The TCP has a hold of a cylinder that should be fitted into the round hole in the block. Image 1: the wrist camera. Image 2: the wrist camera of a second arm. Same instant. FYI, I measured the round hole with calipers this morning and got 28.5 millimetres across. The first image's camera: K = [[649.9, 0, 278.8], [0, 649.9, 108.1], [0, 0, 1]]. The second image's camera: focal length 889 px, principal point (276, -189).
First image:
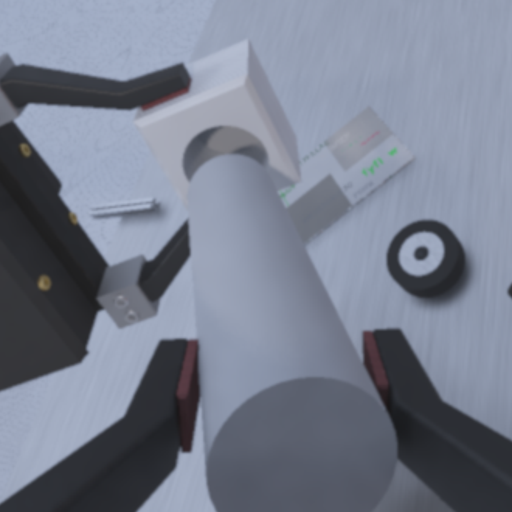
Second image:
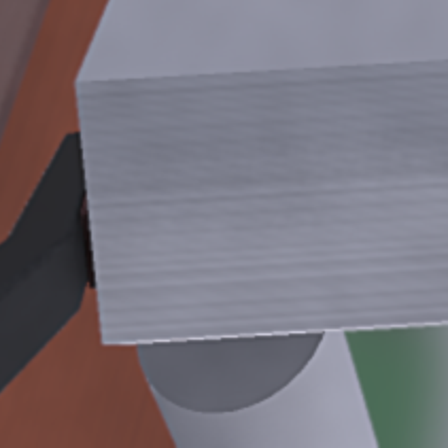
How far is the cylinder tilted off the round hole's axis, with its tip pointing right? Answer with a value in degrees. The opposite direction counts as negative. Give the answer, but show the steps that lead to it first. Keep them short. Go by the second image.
Tip at (232, 310)
20 mm back along its center line: (266, 401)
If it were straight, that would be at (241, 433)
The difference has a component of 26.5 px right
At about 6.96 px/mm, that's 26.5 / 6.96 = 3.8 mm
Its back end leans asin(3.8 / 20) = 11° that way, so its tip points left
Answer: -11
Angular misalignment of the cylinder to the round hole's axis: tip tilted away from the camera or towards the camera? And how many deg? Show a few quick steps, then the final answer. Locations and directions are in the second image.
Tip at (232, 310)
20 mm back along its center line: (266, 401)
If it were straight, that would be at (241, 433)
The difference has a component of 24.7 px away from the camera
At about 5.91 px/mm, that's 24.7 / 5.91 = 4.2 mm
Its back end leans asin(4.2 / 20) = 12° that way, so its tip points towards the camera
Answer: Towards, 12 degrees
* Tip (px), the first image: (231, 196)
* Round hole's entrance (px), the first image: (226, 164)
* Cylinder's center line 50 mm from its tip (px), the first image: (249, 263)
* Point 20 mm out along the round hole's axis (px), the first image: (223, 198)
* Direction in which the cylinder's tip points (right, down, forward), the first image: [-0.16, -0.19, 0.97]
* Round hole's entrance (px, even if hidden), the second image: (263, 229)
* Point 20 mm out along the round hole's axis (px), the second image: (271, 357)
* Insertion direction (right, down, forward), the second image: [-0.05, -0.98, -0.19]
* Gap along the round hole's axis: 12.1 mm
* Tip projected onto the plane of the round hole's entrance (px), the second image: (227, 231)
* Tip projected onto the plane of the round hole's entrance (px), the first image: (232, 175)
